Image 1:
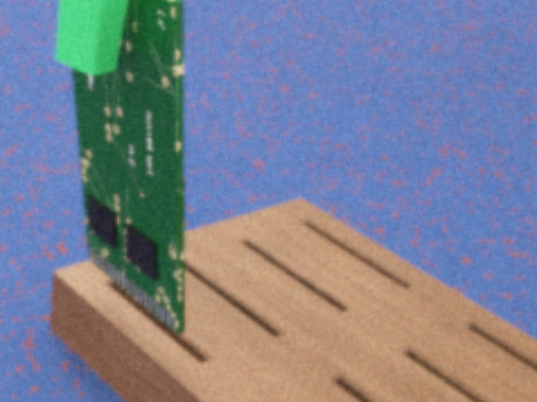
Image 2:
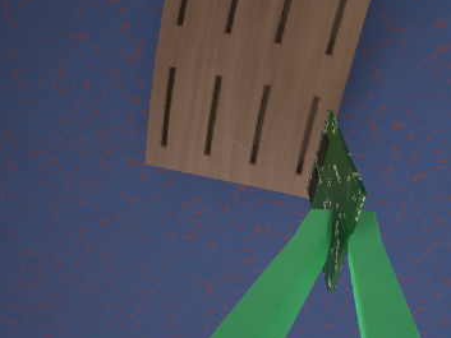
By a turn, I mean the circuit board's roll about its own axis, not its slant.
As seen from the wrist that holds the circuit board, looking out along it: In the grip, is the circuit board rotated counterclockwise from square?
No
